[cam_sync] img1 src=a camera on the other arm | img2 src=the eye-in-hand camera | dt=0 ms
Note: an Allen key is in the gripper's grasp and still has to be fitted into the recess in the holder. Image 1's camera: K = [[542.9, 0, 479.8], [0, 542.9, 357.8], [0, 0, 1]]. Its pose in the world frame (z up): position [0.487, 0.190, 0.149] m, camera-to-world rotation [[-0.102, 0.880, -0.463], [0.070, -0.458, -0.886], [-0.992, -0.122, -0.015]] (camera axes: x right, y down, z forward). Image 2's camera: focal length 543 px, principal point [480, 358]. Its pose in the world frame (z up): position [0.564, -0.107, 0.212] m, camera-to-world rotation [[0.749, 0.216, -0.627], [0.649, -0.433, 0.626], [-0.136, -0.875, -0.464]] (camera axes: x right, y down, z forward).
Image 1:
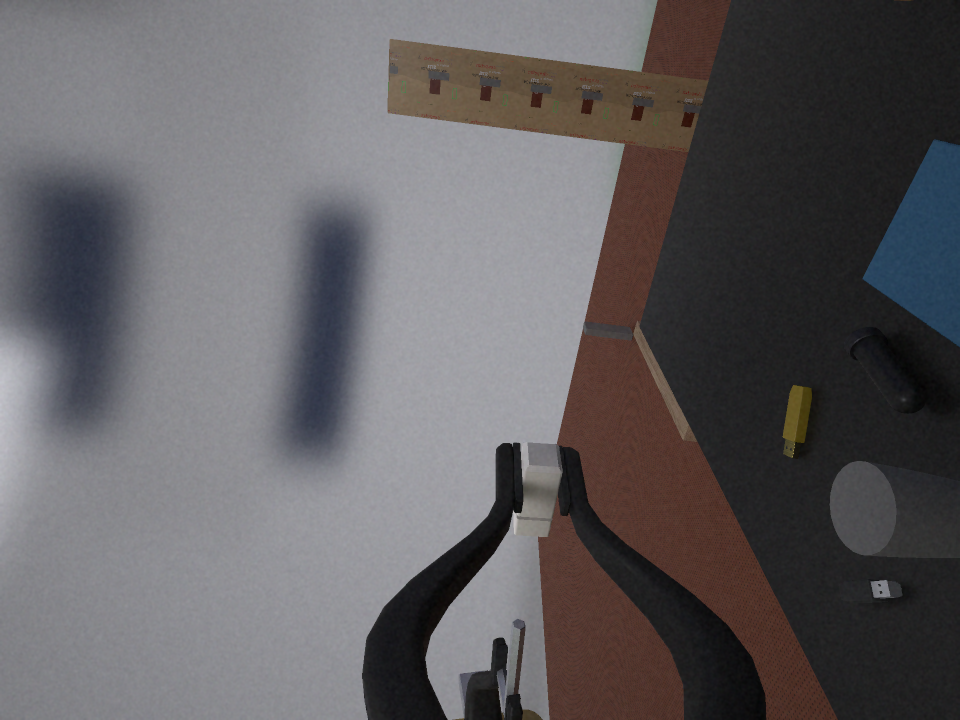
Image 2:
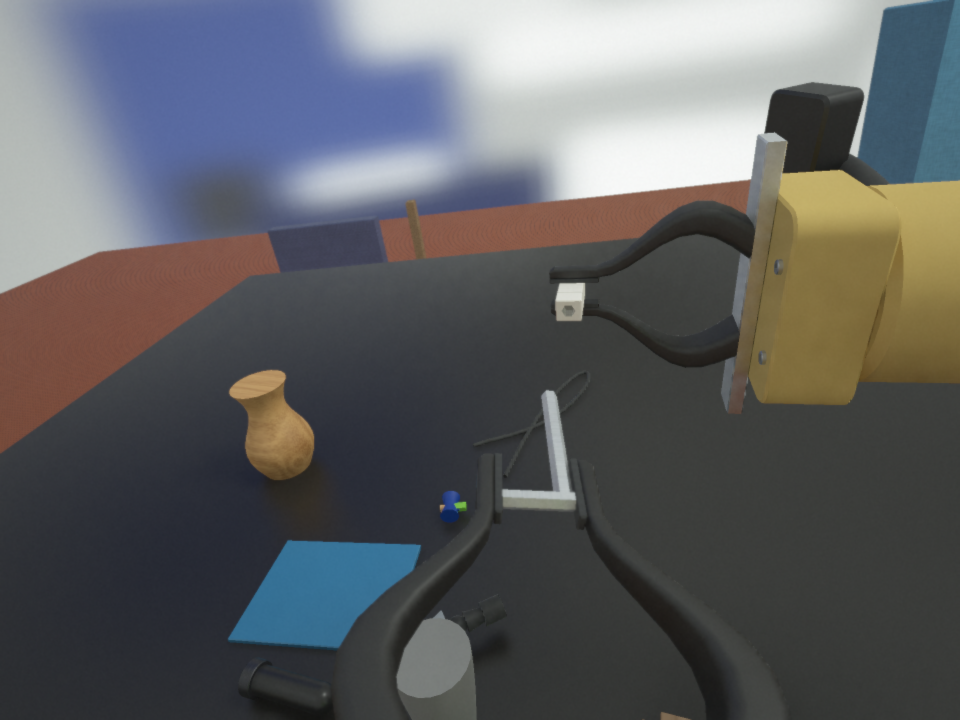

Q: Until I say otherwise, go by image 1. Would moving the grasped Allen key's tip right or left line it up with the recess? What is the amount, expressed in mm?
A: left, 2.2 mm
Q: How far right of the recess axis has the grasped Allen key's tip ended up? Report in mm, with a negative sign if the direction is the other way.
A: 2.2
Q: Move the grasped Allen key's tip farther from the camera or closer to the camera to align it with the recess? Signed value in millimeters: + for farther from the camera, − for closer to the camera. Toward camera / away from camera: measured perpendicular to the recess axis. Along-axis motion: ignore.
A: -2.3
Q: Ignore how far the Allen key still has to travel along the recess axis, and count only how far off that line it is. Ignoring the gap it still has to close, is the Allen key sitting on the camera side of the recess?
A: No
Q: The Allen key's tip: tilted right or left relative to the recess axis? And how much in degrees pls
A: left, 4°
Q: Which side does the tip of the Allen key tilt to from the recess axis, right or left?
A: left
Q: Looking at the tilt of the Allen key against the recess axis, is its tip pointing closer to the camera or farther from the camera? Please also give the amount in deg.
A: farther, 11°
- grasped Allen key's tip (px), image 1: [518, 624]
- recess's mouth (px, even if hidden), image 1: [530, 521]
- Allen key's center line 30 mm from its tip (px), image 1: [512, 688]
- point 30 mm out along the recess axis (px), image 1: [517, 589]
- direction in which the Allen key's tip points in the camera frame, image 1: [0.05, -0.92, -0.39]
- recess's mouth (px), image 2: [568, 311]
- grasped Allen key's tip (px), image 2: [548, 395]
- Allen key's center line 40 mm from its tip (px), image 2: [563, 496]
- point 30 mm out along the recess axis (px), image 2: [561, 352]
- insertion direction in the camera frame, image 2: [0.21, -0.52, 0.83]
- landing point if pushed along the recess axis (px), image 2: [563, 317]
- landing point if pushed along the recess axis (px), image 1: [539, 516]
